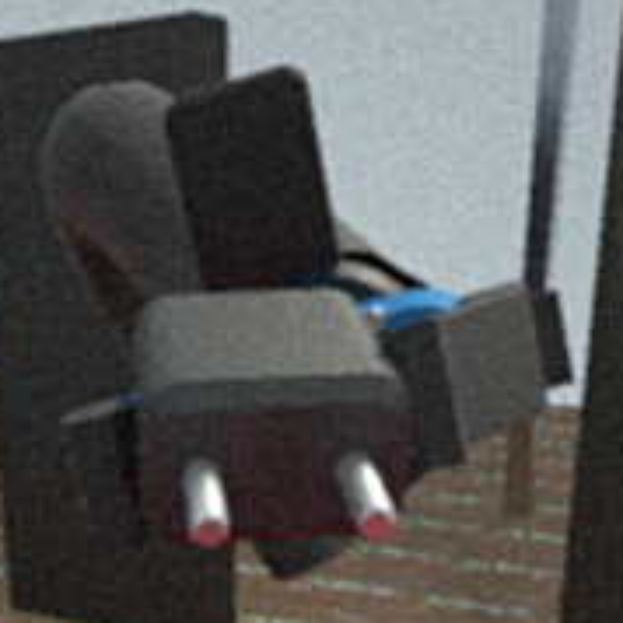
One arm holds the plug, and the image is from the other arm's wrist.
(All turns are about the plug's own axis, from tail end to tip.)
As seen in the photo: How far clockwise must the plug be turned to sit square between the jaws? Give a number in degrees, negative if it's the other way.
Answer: -17.1
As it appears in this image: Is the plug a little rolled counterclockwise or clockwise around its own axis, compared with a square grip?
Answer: clockwise
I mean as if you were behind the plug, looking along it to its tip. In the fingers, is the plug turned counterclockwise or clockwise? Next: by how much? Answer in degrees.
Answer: counterclockwise, 17.1°
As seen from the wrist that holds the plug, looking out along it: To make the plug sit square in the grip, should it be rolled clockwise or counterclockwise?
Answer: clockwise
